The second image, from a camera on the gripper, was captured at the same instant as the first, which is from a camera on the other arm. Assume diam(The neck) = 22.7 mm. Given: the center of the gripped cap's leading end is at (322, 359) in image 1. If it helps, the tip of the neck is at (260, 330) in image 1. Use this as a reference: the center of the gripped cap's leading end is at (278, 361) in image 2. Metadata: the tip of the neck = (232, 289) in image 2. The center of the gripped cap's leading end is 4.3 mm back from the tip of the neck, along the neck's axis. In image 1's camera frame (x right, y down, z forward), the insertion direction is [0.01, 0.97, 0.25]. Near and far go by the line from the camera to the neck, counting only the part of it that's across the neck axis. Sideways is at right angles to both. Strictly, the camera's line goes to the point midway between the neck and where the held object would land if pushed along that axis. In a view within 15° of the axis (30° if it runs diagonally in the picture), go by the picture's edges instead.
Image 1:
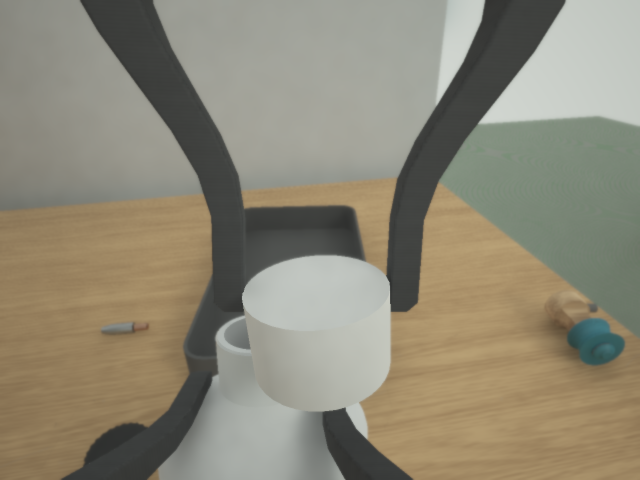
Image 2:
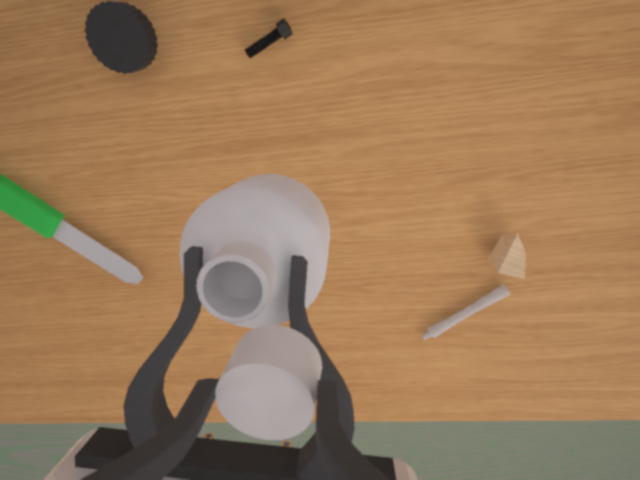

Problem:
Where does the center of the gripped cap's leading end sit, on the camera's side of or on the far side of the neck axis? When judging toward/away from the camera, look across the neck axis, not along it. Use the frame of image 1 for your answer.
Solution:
Camera's side
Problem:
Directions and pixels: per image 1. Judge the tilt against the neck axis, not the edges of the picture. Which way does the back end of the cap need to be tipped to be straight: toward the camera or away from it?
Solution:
The back end needs to be tipped away from the camera.
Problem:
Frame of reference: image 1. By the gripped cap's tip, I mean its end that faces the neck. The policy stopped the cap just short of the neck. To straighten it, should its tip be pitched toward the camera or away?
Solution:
Its tip should be pitched toward the camera.
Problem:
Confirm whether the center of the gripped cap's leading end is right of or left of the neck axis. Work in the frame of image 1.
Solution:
Right
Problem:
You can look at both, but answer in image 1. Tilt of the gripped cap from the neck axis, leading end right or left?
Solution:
Right
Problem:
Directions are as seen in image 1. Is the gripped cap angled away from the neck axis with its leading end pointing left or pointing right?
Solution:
Right
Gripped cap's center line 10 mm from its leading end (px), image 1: (318, 318)
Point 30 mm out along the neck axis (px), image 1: (255, 216)
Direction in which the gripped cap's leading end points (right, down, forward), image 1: [0.07, 0.92, 0.39]
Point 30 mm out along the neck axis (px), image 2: (198, 339)
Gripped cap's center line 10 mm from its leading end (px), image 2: (270, 384)
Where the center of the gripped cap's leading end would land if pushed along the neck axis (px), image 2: (280, 353)
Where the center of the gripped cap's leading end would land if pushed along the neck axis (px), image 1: (322, 378)
